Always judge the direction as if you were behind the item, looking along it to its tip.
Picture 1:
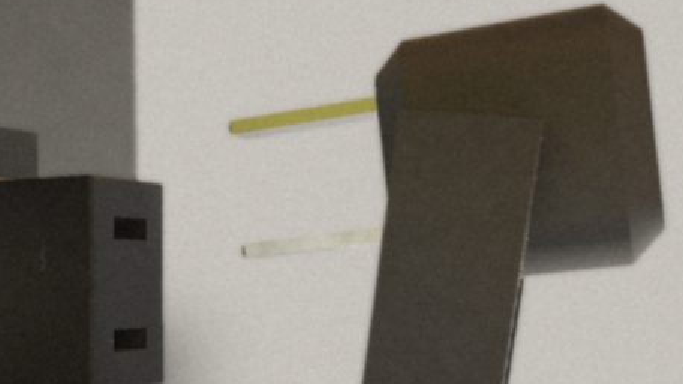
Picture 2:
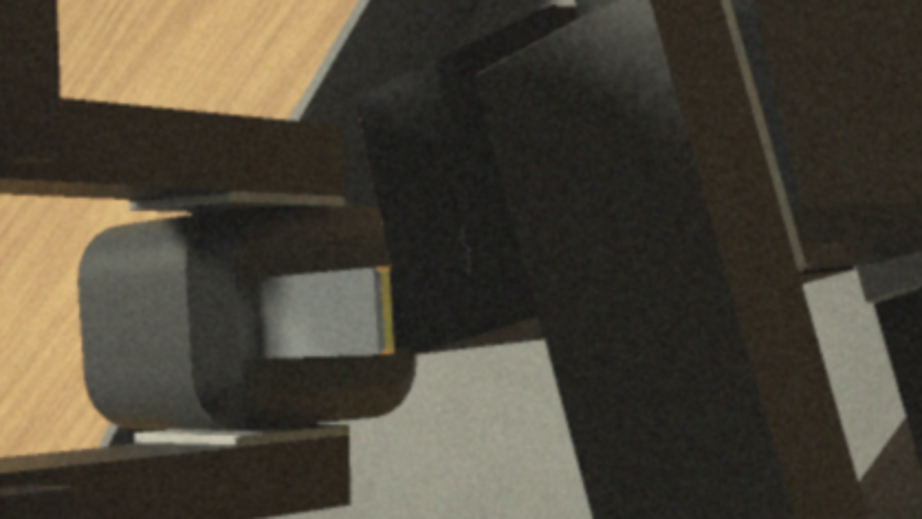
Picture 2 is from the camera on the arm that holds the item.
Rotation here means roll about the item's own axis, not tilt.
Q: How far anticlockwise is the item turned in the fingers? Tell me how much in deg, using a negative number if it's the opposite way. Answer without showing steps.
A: -2
